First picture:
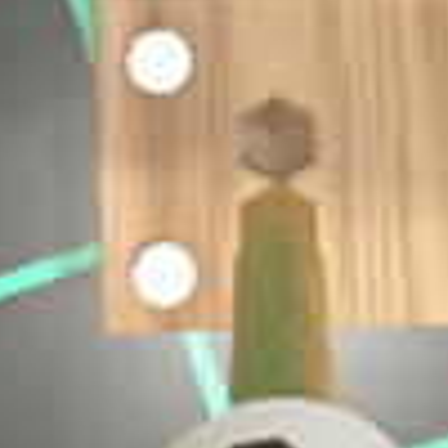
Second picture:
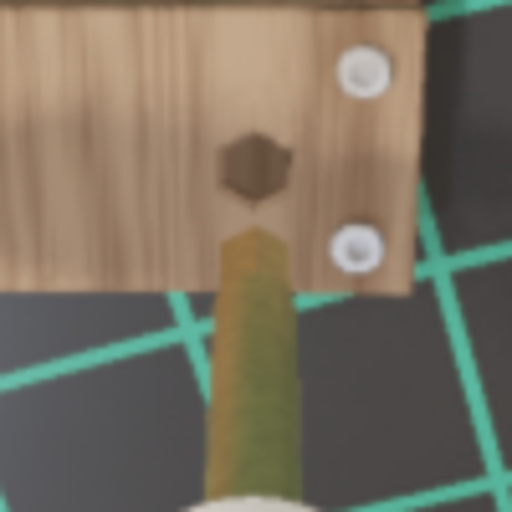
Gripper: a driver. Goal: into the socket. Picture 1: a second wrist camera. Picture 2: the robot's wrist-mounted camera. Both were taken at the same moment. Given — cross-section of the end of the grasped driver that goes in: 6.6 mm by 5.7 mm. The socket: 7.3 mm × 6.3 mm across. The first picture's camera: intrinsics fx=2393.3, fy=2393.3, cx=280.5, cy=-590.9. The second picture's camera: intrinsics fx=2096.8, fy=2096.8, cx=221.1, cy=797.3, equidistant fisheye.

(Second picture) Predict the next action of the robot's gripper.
It's lined up and straight, so push it straight in.
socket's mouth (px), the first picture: (276,141)
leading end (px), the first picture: (278,223)
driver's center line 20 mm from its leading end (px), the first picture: (280,323)
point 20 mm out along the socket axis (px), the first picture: (278,221)
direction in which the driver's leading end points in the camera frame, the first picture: [-0.01, 0.01, 1.00]
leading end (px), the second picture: (255,258)
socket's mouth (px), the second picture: (256,170)
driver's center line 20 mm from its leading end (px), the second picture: (254,367)
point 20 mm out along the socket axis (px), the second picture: (255,259)
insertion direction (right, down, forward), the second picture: [0.02, -0.63, 0.77]
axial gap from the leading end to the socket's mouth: 20.1 mm
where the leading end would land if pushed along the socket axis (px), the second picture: (256,169)
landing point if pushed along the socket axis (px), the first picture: (276,143)
